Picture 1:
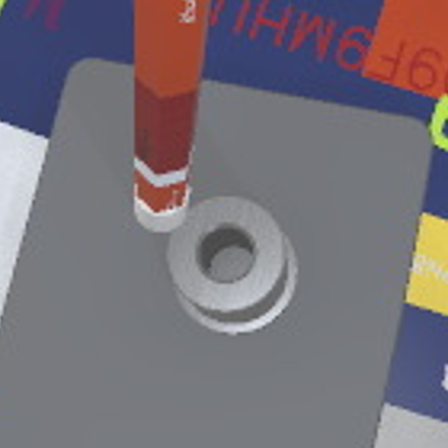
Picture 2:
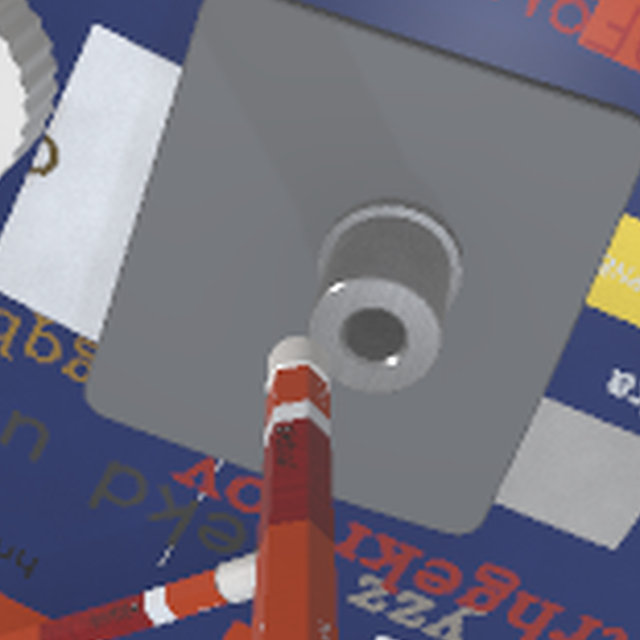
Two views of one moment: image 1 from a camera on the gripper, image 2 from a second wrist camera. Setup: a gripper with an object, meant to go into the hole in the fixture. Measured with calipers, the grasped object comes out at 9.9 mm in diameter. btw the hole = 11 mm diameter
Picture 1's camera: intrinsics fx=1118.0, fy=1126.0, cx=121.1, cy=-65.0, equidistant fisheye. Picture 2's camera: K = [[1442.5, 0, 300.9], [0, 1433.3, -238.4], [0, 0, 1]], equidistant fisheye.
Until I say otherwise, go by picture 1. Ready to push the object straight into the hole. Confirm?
No. Tilt the object's rear end 8° left and 7° down in the image, pivoting on its leading end. Shift the object 11 mm right and 6 mm down in the image. Then push it straight in.
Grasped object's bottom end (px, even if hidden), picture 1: (160, 208)
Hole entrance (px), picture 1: (225, 252)
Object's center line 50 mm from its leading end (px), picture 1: (167, 103)
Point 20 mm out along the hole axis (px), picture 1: (218, 237)
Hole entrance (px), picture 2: (373, 337)
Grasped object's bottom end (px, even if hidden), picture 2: (298, 361)
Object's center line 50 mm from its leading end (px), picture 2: (296, 503)
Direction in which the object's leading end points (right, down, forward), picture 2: [0.00, 0.01, 1.00]
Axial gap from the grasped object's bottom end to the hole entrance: 21 mm
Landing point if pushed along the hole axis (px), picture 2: (317, 304)
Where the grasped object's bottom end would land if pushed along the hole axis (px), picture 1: (173, 227)
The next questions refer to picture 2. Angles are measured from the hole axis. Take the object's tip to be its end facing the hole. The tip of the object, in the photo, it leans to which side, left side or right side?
left
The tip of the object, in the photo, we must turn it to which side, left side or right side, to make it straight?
right
